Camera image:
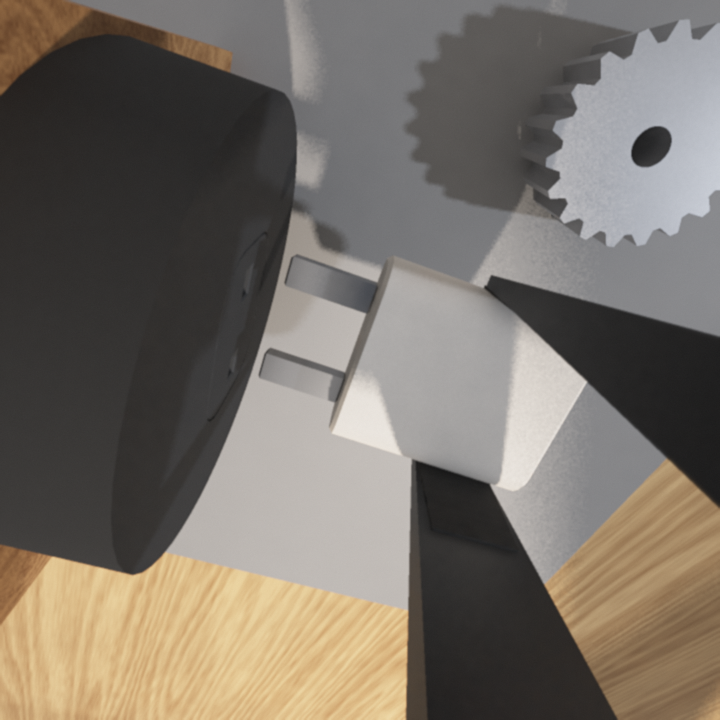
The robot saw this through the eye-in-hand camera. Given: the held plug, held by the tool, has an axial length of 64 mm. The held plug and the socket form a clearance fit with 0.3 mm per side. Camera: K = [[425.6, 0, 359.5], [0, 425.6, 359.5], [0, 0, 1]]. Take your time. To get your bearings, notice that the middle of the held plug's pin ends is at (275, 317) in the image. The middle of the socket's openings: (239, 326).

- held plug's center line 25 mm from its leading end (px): (383, 354)
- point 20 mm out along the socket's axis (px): (324, 352)
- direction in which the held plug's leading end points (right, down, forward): [-0.94, -0.32, -0.08]
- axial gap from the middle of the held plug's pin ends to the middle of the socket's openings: 7.6 mm
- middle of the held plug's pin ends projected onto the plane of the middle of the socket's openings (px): (241, 307)
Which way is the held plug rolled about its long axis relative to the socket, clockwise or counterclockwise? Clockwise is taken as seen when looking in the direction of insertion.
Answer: clockwise
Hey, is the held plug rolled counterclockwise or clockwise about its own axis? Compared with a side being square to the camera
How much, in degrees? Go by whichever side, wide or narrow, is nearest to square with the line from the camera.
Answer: 19 deg counterclockwise
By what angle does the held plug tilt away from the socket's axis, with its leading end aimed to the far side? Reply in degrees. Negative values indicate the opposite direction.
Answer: 1
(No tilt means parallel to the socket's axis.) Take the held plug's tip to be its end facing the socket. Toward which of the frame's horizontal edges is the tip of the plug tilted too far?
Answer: Toward the top edge
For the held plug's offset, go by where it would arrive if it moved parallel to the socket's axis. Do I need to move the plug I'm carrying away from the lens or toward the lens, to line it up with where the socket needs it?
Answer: I need to move it away from the lens.
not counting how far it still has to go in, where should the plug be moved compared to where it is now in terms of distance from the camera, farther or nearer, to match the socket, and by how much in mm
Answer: farther, 4.5 mm
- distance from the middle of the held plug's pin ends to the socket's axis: 6.2 mm
